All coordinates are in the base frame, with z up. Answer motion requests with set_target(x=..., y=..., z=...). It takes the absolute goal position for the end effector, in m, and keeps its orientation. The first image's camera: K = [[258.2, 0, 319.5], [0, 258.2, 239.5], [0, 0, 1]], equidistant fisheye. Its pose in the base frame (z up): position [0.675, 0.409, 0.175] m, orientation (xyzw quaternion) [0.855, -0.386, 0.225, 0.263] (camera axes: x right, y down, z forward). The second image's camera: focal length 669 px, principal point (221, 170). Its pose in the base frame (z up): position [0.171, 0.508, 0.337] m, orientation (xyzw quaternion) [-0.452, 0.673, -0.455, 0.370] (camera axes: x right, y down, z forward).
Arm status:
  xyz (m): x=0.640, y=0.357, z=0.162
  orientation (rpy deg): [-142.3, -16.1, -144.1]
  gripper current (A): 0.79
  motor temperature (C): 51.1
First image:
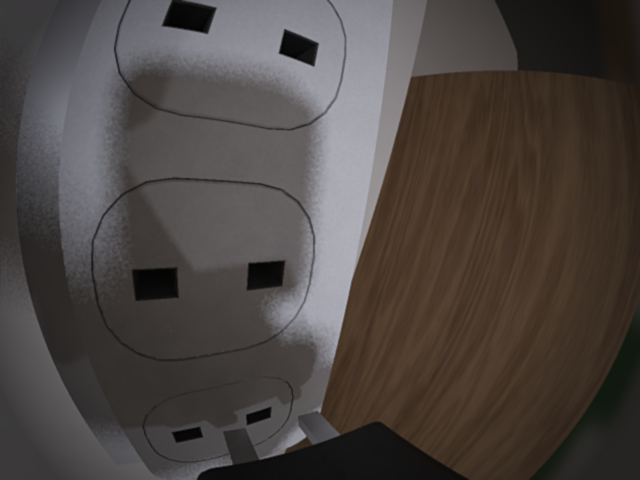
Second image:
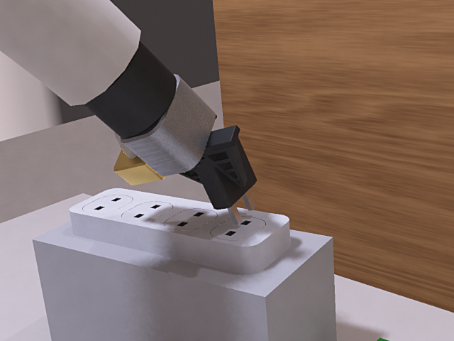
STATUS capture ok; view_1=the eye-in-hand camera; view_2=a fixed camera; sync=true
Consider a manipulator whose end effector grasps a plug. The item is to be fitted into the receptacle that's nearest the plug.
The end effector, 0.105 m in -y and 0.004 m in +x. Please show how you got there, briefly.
Now at x=0.640, y=0.357, z=0.162
Move by x=0.004, y=-0.105, z=0.000
x: 0.640 + 0.004 = 0.644
y: 0.357 - 0.105 = 0.252
z: 0.162 + 0.000 = 0.162
Answer: set_target(x=0.644, y=0.252, z=0.162)

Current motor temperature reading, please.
51.1 C
